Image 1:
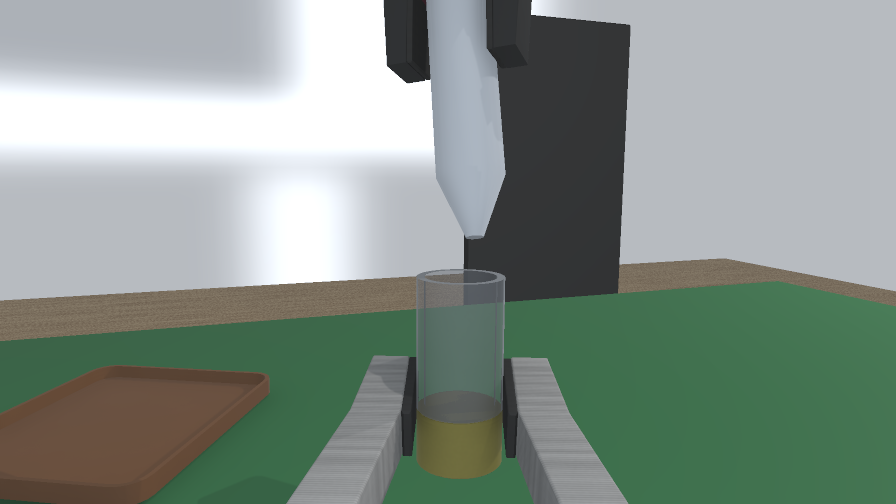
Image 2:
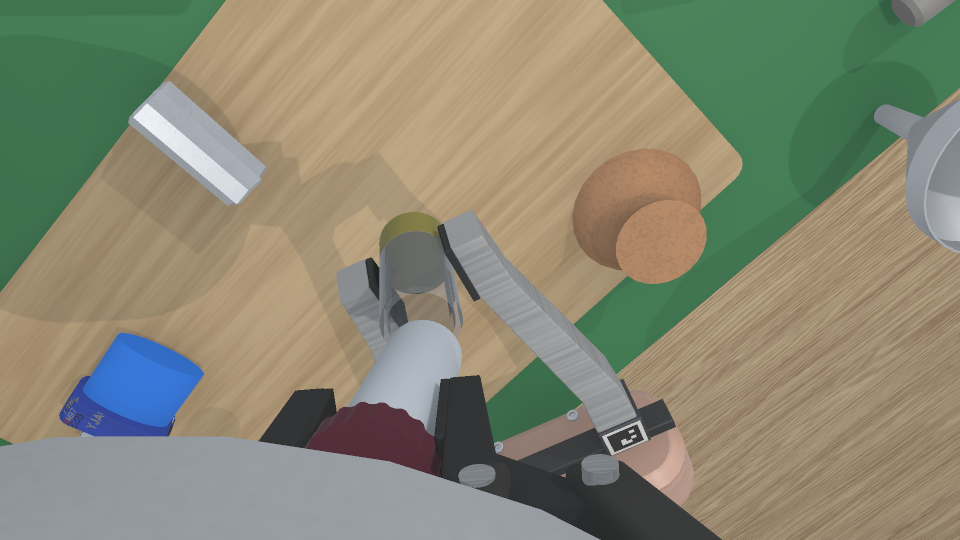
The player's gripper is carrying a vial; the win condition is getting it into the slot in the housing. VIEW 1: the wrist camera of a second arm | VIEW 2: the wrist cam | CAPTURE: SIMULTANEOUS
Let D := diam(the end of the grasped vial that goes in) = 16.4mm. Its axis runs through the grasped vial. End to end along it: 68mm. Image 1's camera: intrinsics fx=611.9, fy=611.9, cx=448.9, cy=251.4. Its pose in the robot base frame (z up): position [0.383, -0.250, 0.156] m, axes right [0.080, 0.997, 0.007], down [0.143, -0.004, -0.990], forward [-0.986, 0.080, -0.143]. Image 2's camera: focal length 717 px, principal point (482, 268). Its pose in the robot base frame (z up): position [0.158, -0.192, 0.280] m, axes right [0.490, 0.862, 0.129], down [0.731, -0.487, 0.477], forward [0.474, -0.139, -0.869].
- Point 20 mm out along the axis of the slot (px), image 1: (461, 189)
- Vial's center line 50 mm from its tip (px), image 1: (461, 39)

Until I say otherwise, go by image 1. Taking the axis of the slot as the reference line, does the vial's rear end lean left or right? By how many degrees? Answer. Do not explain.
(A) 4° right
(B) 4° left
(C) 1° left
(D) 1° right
B

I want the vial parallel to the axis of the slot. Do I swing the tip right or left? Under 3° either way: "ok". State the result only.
Left
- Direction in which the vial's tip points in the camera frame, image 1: [0.06, 0.98, -0.19]

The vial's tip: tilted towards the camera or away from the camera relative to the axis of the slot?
Towards

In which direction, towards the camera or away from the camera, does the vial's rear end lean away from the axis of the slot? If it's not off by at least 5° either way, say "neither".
Away
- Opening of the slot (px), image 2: (421, 322)
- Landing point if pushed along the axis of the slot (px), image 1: (474, 275)
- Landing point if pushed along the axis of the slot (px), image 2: (431, 314)

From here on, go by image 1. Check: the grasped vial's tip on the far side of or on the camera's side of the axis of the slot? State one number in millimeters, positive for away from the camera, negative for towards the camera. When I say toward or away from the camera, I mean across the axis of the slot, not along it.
0.9

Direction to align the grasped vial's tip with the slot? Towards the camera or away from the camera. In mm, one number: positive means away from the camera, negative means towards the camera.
-0.9
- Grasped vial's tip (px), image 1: (474, 237)
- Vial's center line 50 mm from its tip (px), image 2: (391, 428)
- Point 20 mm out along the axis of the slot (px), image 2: (426, 370)
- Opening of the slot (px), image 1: (460, 276)
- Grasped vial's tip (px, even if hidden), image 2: (433, 334)

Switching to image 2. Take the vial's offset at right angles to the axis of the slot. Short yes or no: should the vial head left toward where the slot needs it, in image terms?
Yes

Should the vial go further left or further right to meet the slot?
left
